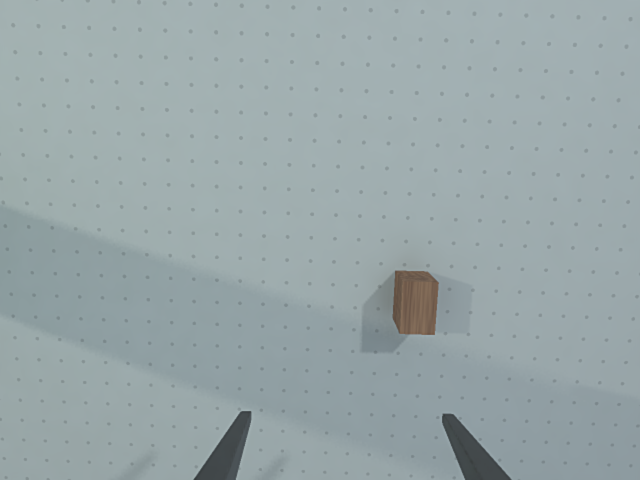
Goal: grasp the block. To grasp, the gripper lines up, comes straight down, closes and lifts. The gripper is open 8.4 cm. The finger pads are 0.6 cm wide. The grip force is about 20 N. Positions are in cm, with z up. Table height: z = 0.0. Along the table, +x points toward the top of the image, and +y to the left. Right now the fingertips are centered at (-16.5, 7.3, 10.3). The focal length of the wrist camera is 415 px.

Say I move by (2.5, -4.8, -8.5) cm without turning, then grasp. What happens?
It's held firmly, and lifts cleanly.

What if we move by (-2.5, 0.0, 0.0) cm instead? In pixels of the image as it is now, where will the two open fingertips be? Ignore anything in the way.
(252, 466) and (439, 469)

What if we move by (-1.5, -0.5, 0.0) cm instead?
(264, 446) and (452, 448)

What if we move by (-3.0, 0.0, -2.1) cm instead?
(260, 446) and (427, 448)

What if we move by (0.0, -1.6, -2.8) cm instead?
(292, 383) and (458, 385)
